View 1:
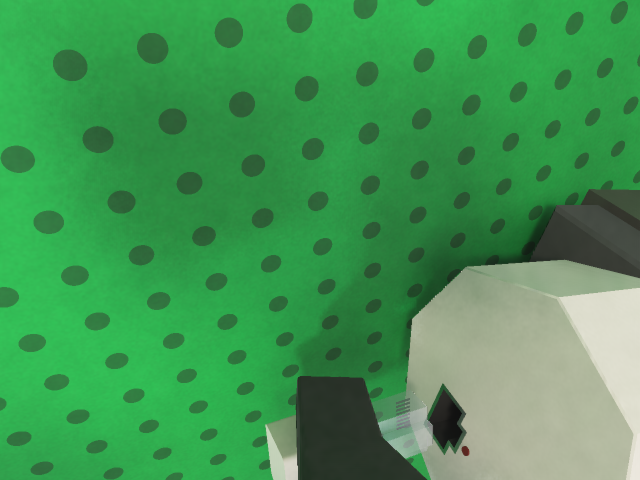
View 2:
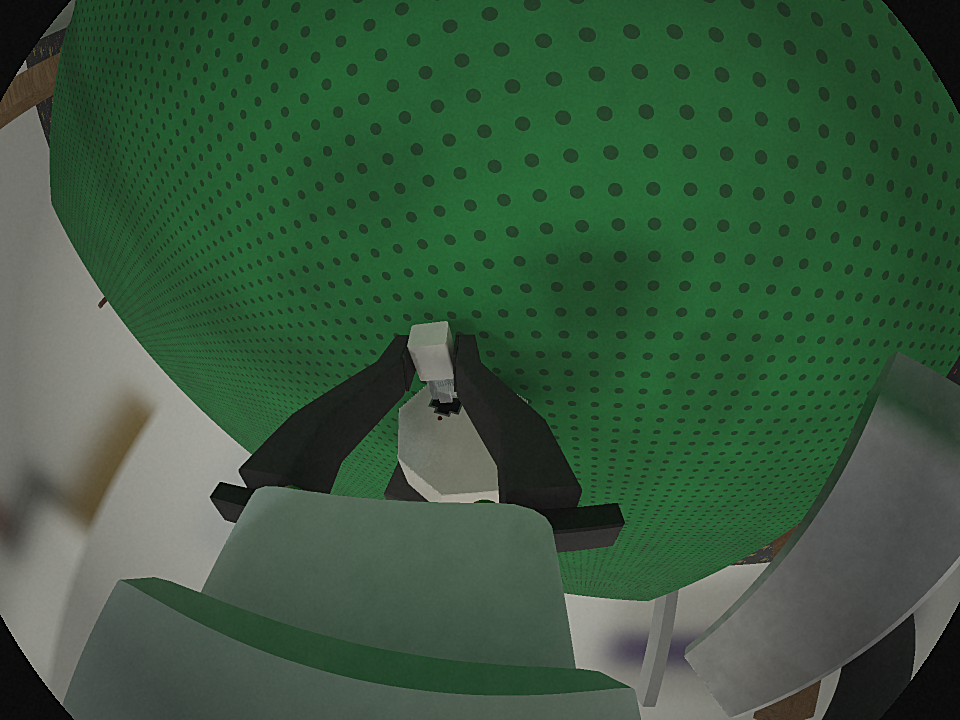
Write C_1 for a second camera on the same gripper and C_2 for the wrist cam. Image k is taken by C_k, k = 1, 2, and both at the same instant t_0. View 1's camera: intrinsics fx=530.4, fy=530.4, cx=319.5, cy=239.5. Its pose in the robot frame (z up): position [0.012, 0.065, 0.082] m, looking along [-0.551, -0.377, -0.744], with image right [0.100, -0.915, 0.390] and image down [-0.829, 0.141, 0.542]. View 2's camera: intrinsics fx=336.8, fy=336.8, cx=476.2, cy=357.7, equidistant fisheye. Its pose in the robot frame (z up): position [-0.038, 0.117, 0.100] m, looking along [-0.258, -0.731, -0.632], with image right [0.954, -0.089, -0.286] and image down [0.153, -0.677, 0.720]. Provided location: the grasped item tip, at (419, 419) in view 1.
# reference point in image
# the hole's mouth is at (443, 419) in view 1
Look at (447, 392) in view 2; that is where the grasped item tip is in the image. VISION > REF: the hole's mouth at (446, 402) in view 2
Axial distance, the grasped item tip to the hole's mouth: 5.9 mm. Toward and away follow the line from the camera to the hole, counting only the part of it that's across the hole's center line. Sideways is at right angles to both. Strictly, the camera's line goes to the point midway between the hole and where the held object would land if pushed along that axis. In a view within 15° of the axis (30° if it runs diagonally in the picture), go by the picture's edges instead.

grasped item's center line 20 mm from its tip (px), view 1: (337, 448)
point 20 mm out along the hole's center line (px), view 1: (367, 436)
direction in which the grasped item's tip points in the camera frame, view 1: [0.93, -0.18, 0.33]
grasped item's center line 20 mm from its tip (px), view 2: (436, 359)
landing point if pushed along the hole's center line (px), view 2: (447, 400)
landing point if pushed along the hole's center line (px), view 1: (440, 414)
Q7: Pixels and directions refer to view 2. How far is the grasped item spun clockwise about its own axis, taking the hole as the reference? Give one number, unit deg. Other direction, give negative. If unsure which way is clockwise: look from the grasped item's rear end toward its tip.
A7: -16.6
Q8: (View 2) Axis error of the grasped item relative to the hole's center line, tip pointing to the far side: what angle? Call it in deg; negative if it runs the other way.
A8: -5.1
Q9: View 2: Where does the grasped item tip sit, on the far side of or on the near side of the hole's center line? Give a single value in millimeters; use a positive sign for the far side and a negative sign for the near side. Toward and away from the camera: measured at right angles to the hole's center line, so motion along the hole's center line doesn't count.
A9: 1.1
